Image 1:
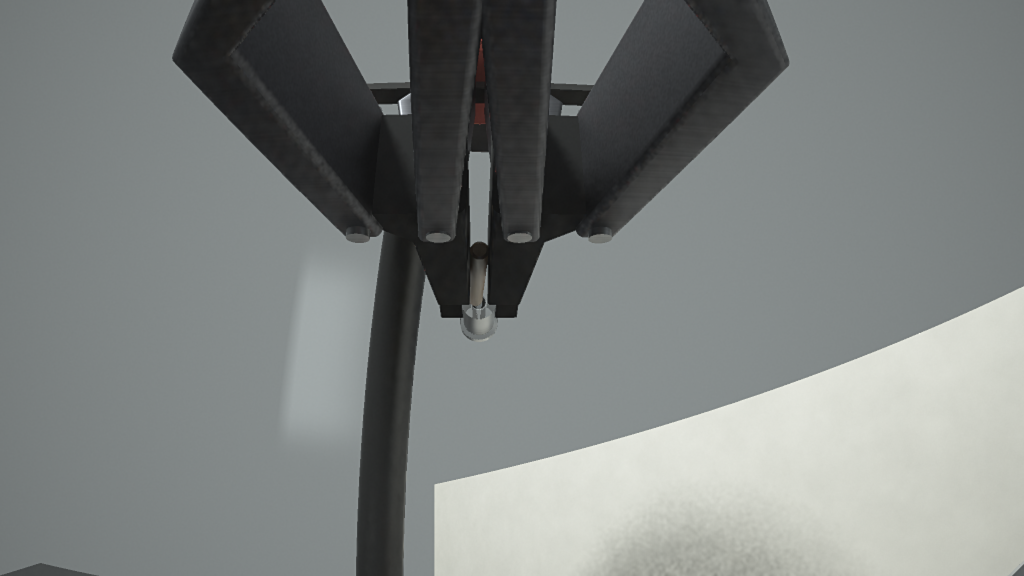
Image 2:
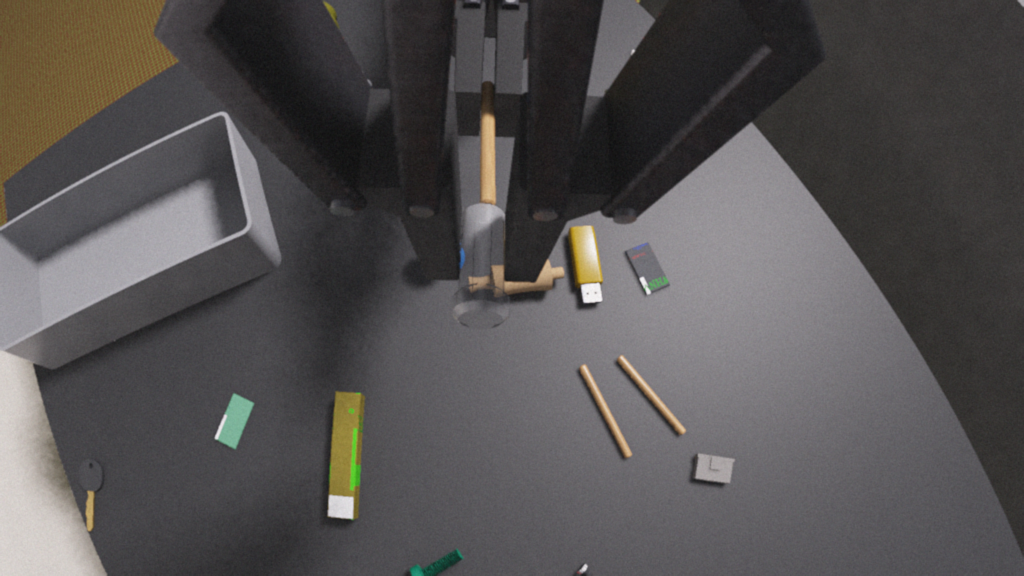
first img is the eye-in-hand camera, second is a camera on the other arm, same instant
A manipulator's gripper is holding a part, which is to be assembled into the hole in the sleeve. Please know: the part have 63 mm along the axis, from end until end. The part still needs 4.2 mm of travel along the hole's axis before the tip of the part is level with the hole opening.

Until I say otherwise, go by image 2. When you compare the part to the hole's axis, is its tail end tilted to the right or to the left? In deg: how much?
1.3 degrees left

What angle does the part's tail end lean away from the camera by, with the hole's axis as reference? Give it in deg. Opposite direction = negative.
5.1

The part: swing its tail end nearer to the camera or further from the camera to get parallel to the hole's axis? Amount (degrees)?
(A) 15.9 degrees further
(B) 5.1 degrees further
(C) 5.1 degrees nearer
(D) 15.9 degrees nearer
C
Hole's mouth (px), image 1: [478, 302]
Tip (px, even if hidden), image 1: [475, 299]
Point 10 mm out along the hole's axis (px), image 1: [478, 294]
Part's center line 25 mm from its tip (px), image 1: [476, 284]
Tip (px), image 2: [487, 206]
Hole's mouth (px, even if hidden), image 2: [483, 216]
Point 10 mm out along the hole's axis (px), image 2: [484, 190]
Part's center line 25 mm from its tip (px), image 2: [487, 151]
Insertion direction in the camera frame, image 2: [0.00, 0.88, -0.48]
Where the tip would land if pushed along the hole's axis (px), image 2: [487, 217]
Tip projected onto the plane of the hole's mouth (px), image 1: [475, 303]

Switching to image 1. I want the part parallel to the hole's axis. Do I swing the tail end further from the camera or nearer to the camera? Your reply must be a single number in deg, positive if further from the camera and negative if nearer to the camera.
5.1

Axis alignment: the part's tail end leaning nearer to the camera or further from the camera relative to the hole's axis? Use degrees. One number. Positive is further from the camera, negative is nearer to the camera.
-5.1
